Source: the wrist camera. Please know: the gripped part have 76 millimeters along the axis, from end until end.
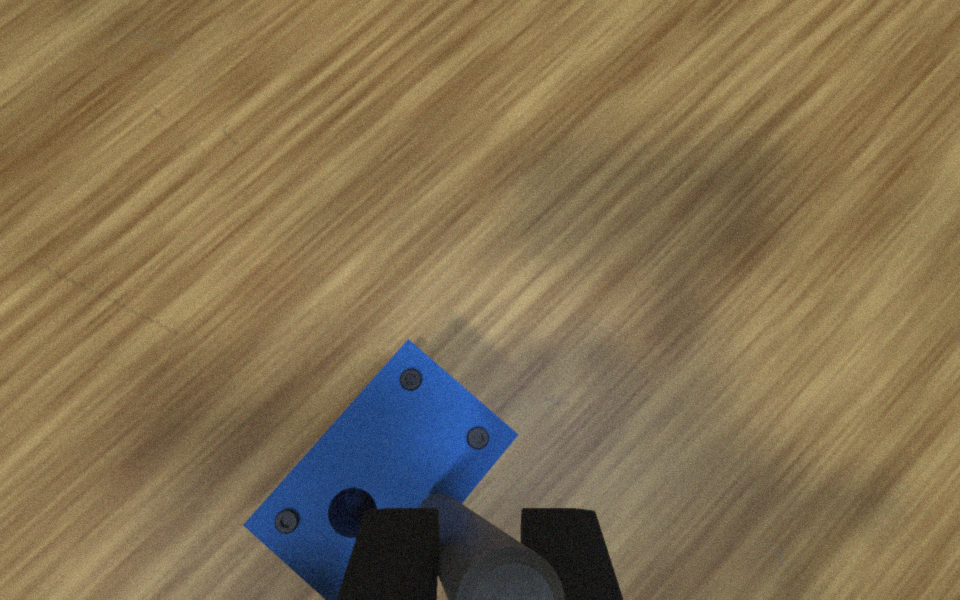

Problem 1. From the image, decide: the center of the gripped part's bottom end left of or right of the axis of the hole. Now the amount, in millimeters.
right, 15 mm

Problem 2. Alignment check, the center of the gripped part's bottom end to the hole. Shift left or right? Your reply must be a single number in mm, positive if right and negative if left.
-15

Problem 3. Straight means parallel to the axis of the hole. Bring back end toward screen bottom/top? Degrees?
Toward screen bottom, 2°

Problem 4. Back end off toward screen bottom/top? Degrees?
Toward screen top, 2°
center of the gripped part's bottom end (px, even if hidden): (438, 516)
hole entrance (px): (352, 512)
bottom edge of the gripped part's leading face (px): (438, 534)
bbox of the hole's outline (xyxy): [328, 487, 376, 537]
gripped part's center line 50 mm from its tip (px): (471, 556)
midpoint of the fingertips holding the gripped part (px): (480, 519)
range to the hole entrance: 13.6 cm
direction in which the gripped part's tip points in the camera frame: [-0.13, 0.21, 0.97]

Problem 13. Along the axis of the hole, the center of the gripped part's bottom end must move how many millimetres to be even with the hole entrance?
Unclear from nearly end-on: probably 4 to 19 mm. A look from the side would help.
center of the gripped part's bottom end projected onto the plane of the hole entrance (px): (438, 512)
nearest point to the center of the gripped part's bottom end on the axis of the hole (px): (348, 516)
